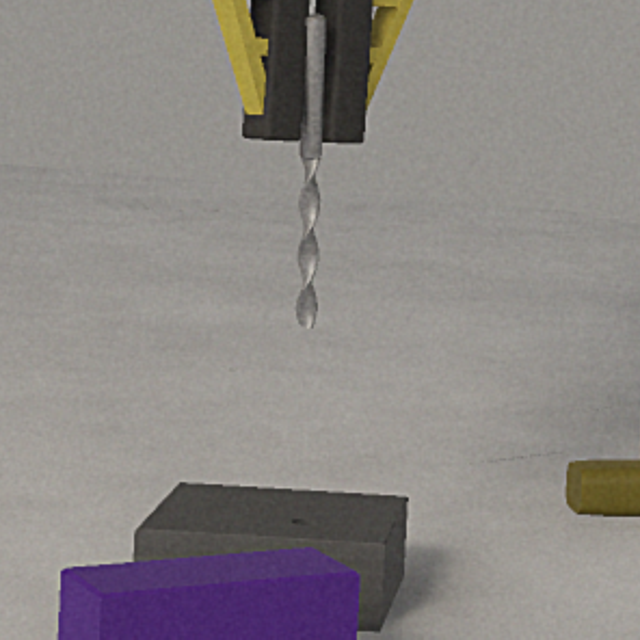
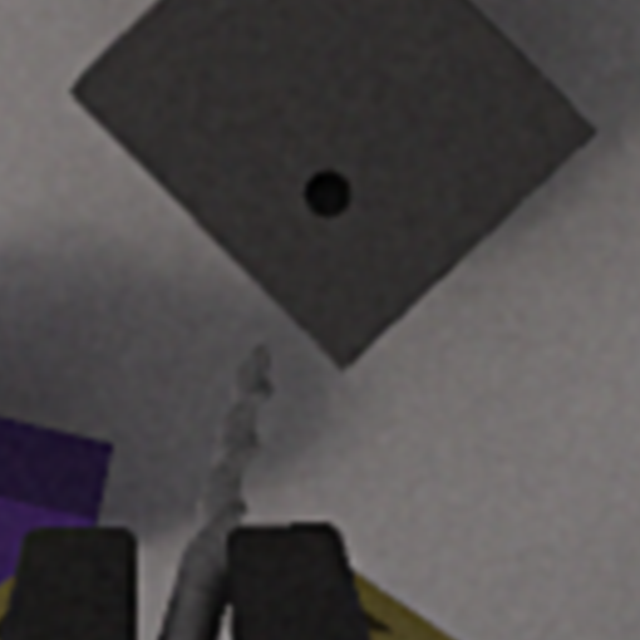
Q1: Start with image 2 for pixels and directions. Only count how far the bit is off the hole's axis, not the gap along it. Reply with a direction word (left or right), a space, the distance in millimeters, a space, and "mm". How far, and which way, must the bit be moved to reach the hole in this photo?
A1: right 7.8 mm

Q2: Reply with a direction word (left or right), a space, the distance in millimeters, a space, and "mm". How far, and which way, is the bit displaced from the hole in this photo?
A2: left 7.8 mm

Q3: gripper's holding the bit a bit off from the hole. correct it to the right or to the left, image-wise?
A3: to the right

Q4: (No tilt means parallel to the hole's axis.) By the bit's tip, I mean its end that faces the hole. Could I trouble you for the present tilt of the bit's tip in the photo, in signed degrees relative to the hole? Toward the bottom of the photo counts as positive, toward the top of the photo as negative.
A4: -7°

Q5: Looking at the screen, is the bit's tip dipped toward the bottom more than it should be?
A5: No

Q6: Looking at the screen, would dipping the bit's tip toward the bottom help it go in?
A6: Yes

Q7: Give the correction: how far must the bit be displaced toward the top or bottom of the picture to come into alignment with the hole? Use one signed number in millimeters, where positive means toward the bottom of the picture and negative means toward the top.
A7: -6.8 mm

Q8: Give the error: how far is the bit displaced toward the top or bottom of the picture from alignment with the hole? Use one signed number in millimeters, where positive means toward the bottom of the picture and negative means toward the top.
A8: +6.8 mm

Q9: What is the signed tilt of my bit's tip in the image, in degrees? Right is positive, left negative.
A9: 7°

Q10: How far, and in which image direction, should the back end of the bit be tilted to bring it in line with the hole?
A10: 7° to the right

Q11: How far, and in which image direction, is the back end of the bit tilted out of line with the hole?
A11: 7° to the left
